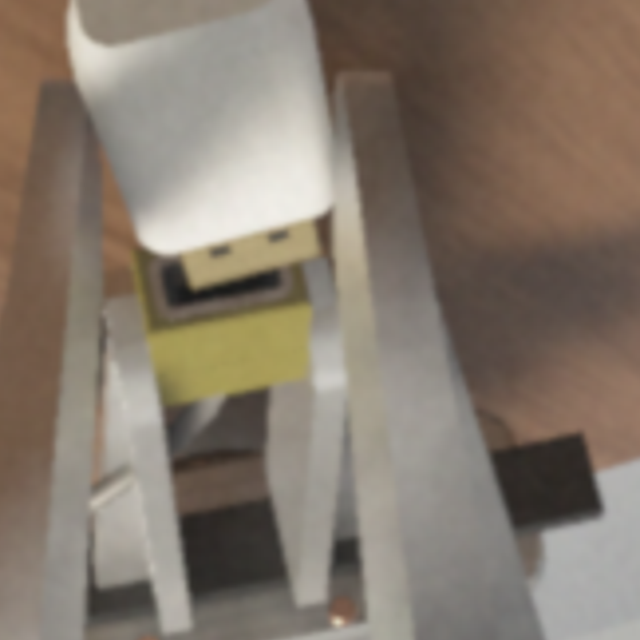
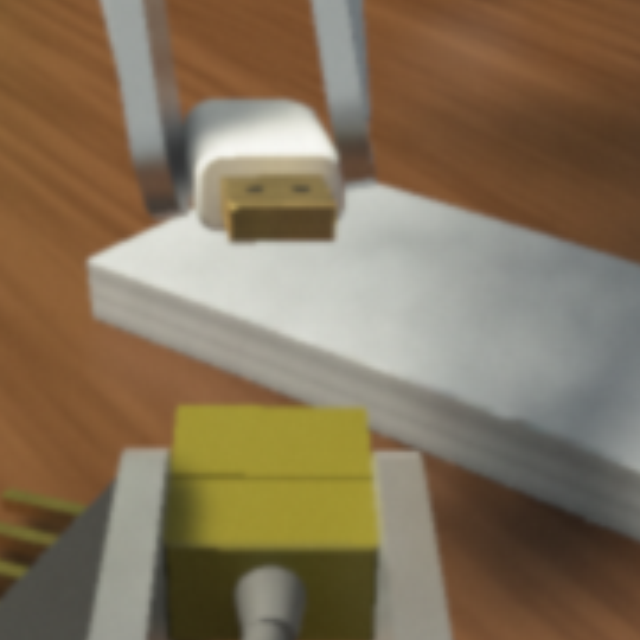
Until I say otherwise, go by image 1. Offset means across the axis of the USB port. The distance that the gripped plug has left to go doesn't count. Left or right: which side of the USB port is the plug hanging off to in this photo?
right
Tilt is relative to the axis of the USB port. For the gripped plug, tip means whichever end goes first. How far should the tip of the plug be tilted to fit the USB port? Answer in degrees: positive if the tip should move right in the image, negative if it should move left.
-8°
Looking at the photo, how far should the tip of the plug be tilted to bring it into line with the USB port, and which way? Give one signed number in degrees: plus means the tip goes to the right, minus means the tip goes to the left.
-8°
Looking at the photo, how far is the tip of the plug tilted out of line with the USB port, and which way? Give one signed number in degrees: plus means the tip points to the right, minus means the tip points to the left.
8°
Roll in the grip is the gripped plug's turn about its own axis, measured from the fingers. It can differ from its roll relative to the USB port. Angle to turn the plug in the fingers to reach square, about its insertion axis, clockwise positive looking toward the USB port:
+11°
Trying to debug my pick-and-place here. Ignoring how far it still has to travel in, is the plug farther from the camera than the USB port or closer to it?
Closer
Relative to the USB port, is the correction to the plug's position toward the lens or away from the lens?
Away from the lens
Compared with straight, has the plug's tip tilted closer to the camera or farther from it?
Closer to the camera.
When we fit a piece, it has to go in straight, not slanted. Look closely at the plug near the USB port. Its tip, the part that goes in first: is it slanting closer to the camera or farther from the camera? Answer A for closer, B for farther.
A
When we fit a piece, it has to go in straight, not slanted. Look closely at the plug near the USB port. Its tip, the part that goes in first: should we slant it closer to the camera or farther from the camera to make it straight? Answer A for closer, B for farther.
B
